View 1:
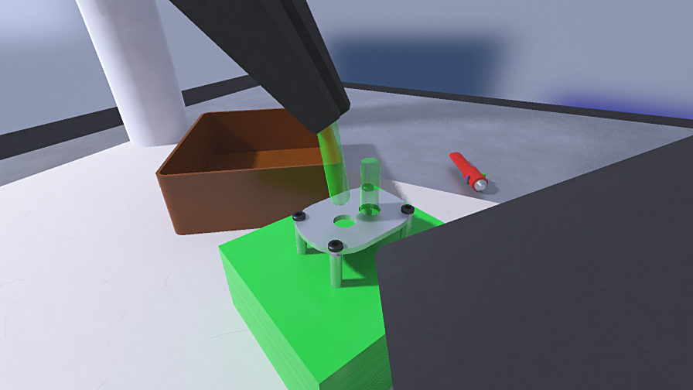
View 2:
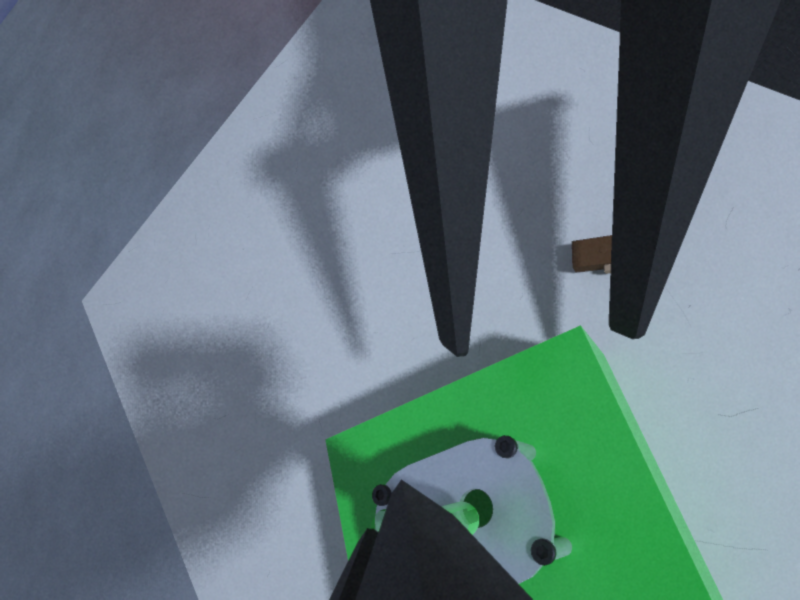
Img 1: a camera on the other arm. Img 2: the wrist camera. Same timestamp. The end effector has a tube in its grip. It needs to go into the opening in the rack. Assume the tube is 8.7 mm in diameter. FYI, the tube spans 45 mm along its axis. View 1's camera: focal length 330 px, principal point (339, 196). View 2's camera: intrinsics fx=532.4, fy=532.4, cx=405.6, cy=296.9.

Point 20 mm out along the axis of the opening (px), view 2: (445, 508)
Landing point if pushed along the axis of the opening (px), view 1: (341, 218)
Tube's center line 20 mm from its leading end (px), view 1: (333, 163)
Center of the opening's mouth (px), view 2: (475, 508)
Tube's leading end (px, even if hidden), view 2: (466, 518)
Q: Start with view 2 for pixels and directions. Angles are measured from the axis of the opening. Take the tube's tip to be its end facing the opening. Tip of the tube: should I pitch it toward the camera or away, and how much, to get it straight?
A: Toward, 7°
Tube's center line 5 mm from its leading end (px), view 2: (461, 519)
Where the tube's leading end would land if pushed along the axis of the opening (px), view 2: (477, 517)
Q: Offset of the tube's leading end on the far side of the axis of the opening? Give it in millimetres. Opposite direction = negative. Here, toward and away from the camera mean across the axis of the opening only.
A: -0.3
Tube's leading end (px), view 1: (341, 203)
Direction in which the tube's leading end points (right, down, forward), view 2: [0.37, 0.27, 0.89]
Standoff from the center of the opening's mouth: 7.7 mm
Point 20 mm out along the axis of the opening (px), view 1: (344, 181)
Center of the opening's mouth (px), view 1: (344, 220)
